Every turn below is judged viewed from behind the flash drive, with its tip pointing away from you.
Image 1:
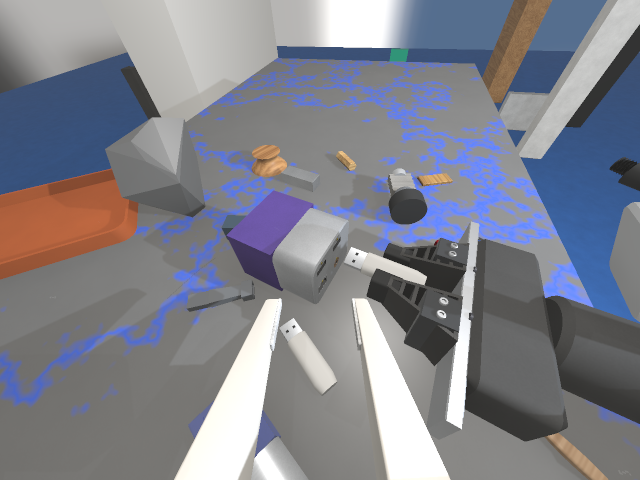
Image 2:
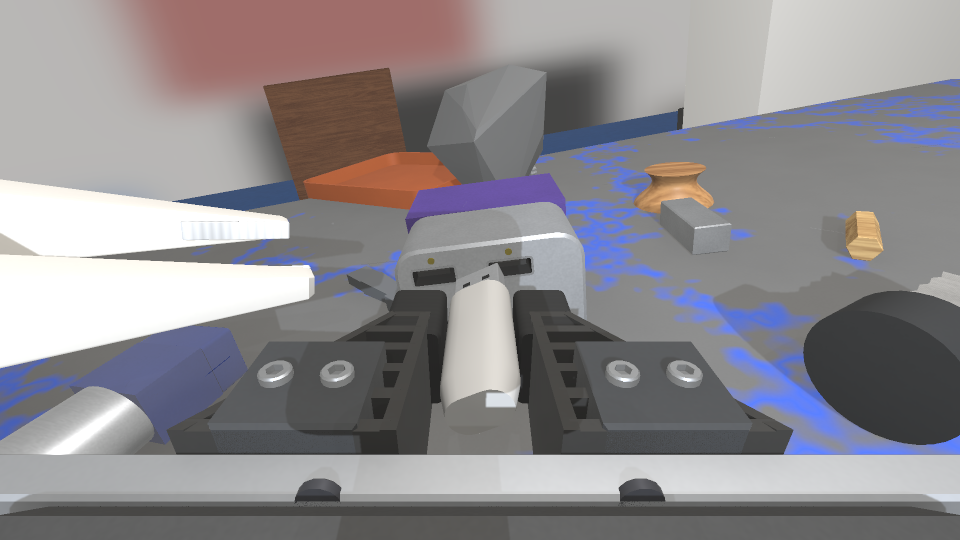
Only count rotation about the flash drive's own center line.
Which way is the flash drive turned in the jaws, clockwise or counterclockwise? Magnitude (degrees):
25° counterclockwise
